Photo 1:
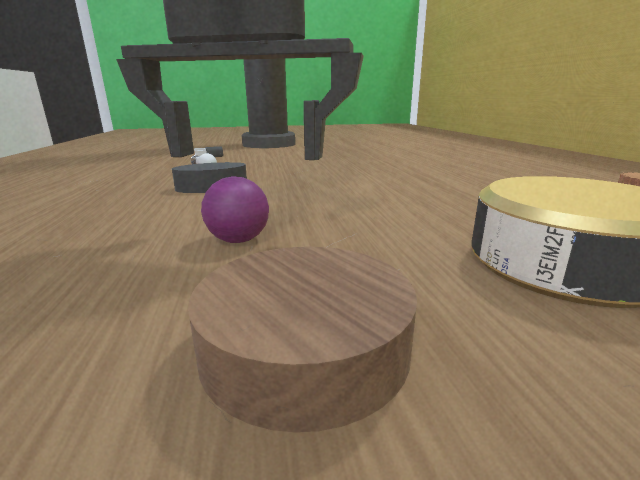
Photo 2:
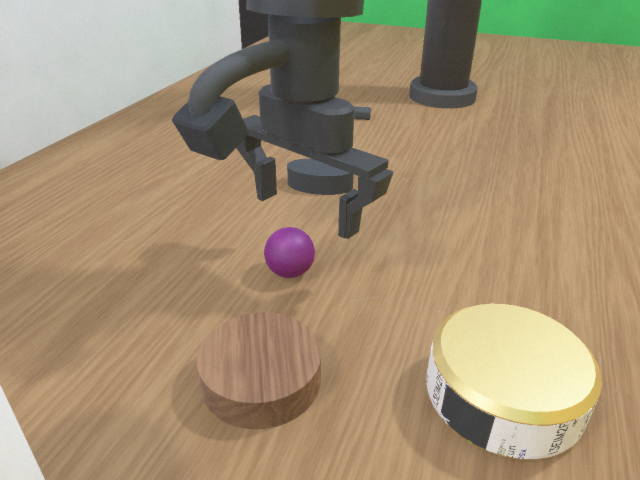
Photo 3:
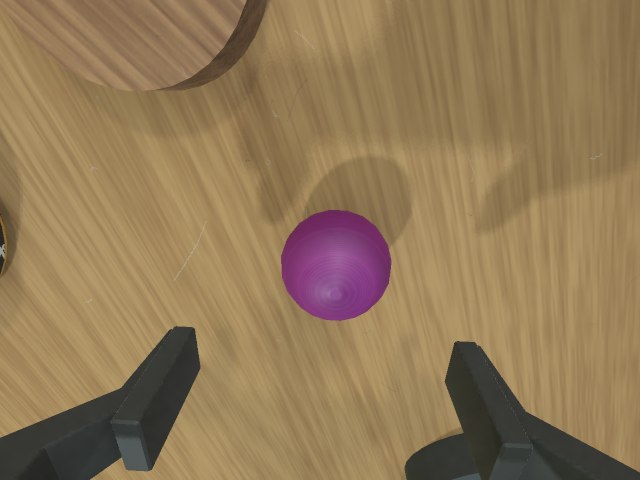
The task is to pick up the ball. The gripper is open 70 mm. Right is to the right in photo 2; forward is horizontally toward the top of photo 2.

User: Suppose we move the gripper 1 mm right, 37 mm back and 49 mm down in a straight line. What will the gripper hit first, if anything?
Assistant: The ball
